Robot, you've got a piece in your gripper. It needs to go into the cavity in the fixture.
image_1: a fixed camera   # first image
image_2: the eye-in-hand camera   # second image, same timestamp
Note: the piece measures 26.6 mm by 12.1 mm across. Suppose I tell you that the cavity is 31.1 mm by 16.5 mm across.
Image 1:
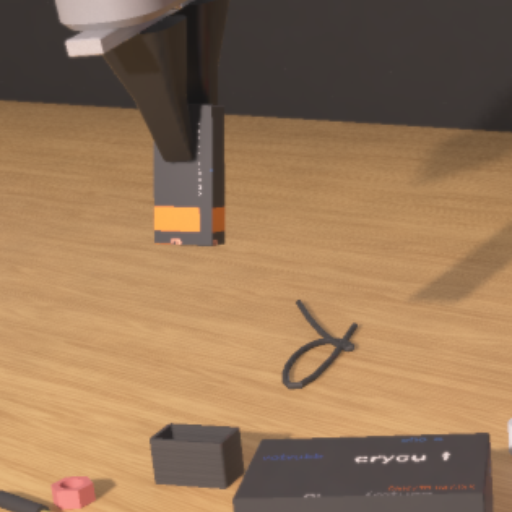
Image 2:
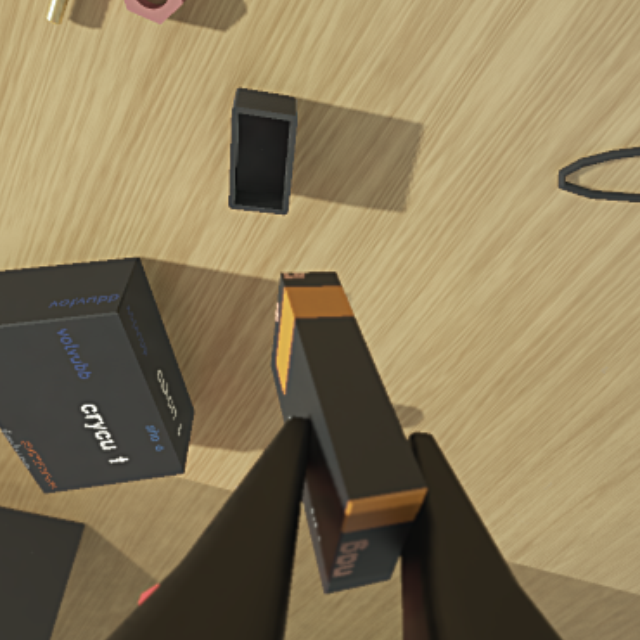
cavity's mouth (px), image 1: [194, 433]
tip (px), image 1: [189, 244]
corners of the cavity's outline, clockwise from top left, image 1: [153, 438], [171, 424], [235, 428], [219, 442]
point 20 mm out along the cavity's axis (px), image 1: [189, 389]
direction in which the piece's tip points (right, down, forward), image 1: [-0.01, 0.98, 0.21]
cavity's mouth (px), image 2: [261, 164]
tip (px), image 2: [301, 319]
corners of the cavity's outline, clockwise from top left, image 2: [237, 112], [291, 121], [283, 210], [234, 204]
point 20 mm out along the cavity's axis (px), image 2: [260, 189]
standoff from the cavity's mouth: 80.7 mm
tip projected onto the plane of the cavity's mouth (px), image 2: [295, 176]
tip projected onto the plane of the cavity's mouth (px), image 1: [211, 424]
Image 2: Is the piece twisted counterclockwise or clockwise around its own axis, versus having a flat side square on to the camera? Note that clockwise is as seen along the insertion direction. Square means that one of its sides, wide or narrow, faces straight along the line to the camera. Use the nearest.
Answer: clockwise
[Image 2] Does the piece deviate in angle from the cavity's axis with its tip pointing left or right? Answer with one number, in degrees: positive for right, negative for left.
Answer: -9.8
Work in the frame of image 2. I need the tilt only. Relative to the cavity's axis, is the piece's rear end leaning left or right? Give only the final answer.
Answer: right
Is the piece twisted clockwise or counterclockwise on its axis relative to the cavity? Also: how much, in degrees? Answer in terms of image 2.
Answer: 0.0 degrees
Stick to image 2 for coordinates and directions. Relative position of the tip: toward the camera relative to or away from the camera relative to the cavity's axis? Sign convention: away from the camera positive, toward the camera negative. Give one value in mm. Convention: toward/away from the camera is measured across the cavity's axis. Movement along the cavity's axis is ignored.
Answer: 3.5
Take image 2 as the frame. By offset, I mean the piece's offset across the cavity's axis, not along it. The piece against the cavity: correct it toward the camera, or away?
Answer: toward the camera
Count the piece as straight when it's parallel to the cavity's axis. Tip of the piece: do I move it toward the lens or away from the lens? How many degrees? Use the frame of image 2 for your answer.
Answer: Away from the lens, 2.7°
